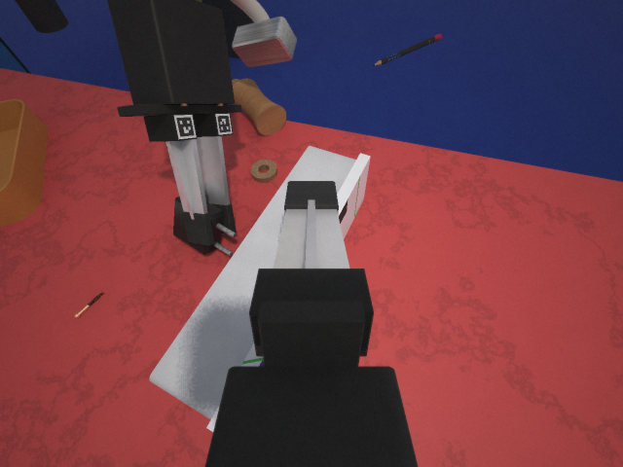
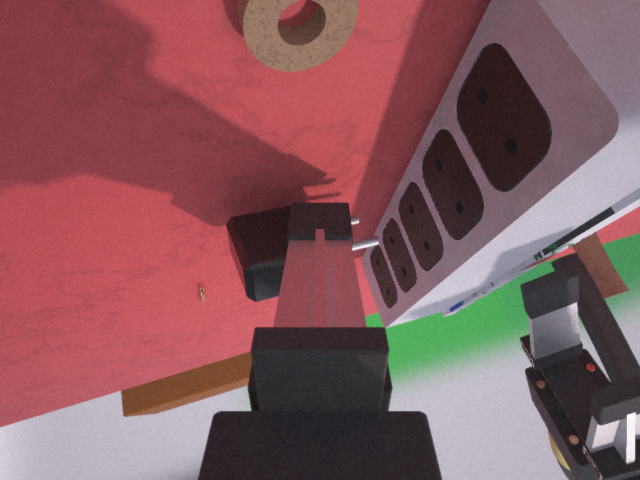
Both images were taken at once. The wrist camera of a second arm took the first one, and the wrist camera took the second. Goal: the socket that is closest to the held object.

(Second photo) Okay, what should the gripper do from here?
Tilt the held object's tail end 7° further from the camera, pivoting on its tip. Turn it 32° clockwise, as seen from its tail end. Move the held object 5 mm toward the bottom of the picture and 4 mm nearer to the camera. Then slide it straight in.

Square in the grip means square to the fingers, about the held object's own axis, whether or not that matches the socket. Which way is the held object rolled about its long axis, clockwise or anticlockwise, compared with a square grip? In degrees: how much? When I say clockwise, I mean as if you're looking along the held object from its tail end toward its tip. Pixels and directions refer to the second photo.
0°
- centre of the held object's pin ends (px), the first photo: (233, 245)
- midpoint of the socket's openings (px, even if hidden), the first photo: (256, 250)
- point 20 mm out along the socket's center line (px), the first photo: (235, 241)
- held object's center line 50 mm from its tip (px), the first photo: (189, 218)
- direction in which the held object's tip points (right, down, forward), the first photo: [0.84, 0.46, -0.29]
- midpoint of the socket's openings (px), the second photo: (418, 227)
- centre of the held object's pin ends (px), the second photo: (367, 229)
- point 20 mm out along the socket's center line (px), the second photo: (378, 237)
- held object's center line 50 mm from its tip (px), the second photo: (261, 253)
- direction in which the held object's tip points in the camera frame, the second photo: [0.93, -0.21, 0.31]
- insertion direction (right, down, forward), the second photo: [0.96, -0.23, 0.19]
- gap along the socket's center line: 23 mm
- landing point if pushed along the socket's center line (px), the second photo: (413, 218)
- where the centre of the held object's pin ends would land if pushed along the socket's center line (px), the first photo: (256, 255)

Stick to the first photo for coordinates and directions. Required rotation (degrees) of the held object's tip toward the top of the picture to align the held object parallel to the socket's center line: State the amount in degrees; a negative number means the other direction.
7
